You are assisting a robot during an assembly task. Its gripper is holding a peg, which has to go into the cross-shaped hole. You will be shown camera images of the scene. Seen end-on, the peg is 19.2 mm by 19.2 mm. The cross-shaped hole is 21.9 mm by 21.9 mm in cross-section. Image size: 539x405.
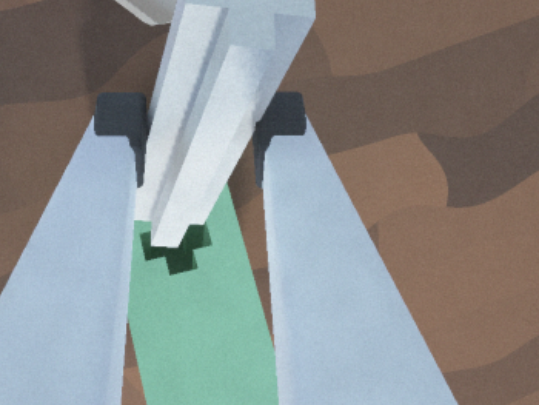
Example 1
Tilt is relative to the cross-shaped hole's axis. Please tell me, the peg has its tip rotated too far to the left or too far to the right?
Too far to the left.
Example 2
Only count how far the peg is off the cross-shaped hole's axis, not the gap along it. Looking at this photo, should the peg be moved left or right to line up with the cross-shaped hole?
It should be moved right.
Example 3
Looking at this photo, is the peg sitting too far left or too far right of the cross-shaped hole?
It's sitting too far left.
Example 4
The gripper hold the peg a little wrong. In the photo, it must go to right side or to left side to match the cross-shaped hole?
Right side
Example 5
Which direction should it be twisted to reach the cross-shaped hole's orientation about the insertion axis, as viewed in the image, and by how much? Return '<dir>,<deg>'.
counterclockwise,14.5
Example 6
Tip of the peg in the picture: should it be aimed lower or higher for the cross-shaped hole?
higher
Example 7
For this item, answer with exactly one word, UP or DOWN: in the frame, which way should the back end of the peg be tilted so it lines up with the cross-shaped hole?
DOWN
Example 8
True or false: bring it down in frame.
False
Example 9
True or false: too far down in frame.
True
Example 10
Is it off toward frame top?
No
